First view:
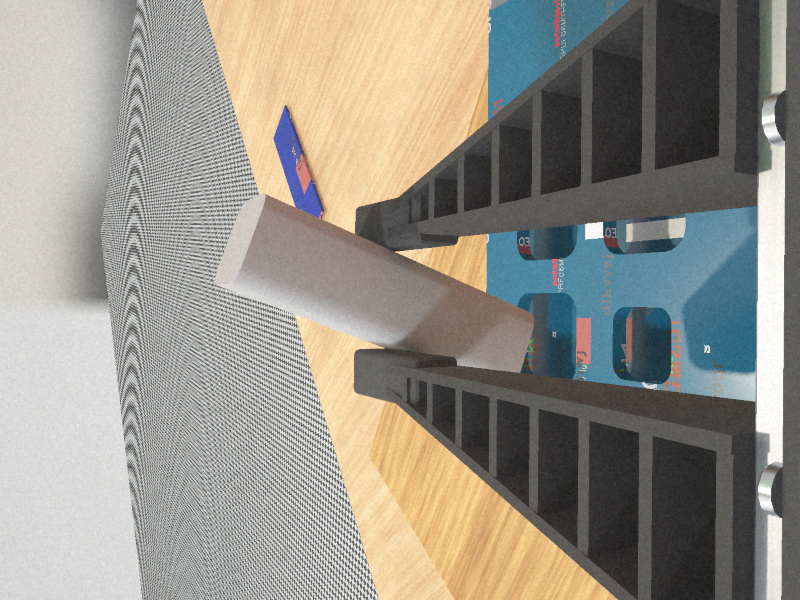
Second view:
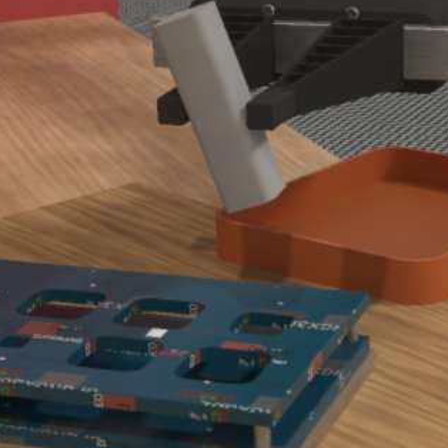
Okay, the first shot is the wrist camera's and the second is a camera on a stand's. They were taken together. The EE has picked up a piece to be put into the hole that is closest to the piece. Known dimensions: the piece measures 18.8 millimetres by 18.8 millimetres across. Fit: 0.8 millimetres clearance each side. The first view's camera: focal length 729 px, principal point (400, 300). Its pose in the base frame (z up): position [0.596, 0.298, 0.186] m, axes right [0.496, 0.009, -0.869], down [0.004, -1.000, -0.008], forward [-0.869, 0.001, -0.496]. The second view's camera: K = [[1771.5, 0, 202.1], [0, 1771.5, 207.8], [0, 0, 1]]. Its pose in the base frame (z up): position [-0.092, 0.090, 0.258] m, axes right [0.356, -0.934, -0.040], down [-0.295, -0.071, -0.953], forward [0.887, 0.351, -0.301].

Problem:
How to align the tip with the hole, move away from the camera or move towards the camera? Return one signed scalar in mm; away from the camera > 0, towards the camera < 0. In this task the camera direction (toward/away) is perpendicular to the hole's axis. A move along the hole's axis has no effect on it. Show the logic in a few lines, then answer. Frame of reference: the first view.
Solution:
The first view: tip at (502, 348), hole at (640, 344)
The second view: tip at (256, 199), hole at (261, 323)
Let g be the gap along the axis, d the offset away from the first view's camera, and s the offset downward in the first view
s ≈ -0.1 mm
In the first view it looks 31.6 mm out along the axis: 0.67 g + 0.74 d = 31.6
In the second view it looks 42.7 mm out along the axis: 0.93 g - 0.35 d - 0.09 s = 42.7
Solving: g = 46.2 mm, d = 0.9 mm
Answer: -0.9
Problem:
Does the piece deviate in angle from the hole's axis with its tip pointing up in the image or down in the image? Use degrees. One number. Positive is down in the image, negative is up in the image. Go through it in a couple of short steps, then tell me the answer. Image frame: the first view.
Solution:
Tip at (502, 348)
50 mm back along its center line: (319, 273)
If it were straight, that would be at (309, 354)
The difference has a component of 80.9 px up in the image
At about 4.78 px/mm, that's 80.9 / 4.78 = 16.9 mm
Its rear end leans asin(16.9 / 50) = 20° that way, so its tip points down in the image
Answer: 20
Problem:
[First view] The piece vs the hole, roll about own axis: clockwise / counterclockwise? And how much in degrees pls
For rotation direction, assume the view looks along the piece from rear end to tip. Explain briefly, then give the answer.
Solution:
Across its tip, its midline runs from (491, 385) to (513, 311)
Matched to the hole, that would run from (491, 385) to (513, 311)
So it's rolled about 0°
Answer: 0°
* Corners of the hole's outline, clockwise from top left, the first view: (612, 306), (671, 307), (671, 386), (612, 378)
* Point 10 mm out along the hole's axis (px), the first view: (614, 345)
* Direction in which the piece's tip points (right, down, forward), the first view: [0.83, 0.34, 0.44]
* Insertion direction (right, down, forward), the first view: [0.87, 0.01, 0.50]
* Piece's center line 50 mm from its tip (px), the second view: (203, 64)
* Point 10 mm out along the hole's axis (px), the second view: (260, 297)
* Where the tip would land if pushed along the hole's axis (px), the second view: (260, 324)
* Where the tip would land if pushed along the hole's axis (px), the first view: (638, 344)
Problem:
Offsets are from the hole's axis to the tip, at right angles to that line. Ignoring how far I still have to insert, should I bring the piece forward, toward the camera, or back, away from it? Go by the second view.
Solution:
I should bring it back.
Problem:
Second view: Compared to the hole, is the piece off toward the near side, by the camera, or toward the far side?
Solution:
Toward the near side, 0.8 mm.
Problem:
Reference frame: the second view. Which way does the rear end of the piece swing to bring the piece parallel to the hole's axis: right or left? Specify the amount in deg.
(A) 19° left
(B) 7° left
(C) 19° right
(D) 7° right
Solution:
C
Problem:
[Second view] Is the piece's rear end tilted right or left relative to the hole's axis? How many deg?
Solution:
Left, 19°
